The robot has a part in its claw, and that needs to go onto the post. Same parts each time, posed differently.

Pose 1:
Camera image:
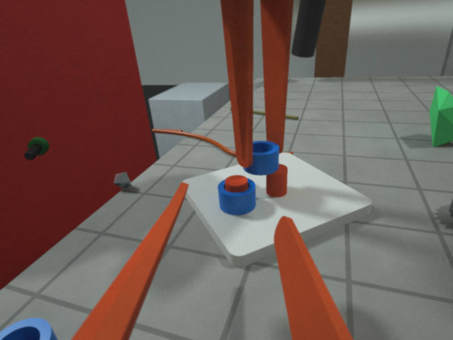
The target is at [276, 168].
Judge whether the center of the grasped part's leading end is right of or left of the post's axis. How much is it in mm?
12.8 mm left
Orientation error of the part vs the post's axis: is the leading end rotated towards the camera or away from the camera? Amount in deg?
0°
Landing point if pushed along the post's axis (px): [260, 167]
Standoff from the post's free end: 0.2 mm

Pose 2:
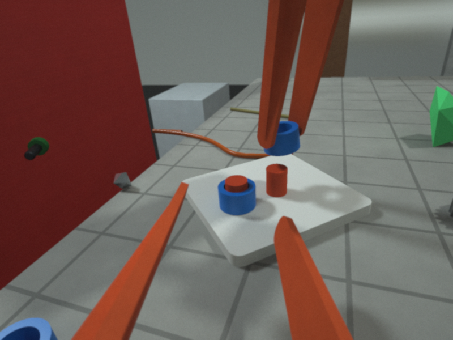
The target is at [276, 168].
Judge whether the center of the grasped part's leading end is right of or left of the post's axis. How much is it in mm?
3.9 mm right
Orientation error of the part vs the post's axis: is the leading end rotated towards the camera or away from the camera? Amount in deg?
3° away
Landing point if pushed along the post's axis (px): [281, 163]
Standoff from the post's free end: 13.8 mm

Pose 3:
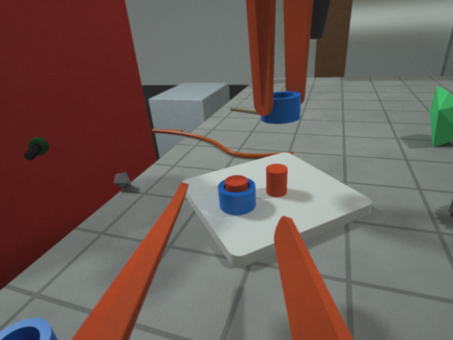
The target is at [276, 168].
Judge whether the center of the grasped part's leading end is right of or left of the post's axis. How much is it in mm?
2.3 mm right
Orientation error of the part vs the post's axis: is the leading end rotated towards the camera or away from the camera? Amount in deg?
2° towards
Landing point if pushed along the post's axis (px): [279, 166]
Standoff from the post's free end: 40.3 mm
